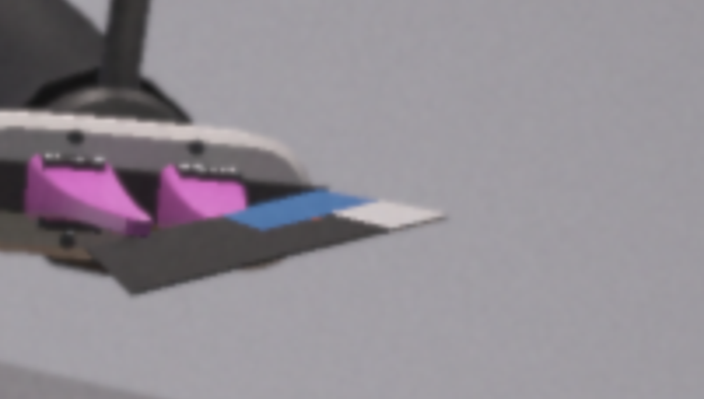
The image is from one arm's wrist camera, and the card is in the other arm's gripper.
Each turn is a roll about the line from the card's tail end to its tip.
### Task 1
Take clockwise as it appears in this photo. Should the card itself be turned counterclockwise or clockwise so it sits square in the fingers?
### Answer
Clockwise
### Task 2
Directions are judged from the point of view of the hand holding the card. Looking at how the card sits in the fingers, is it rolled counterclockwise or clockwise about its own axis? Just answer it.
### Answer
Clockwise
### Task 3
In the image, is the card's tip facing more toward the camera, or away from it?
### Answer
Toward
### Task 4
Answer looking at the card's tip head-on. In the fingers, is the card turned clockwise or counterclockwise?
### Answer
Counterclockwise
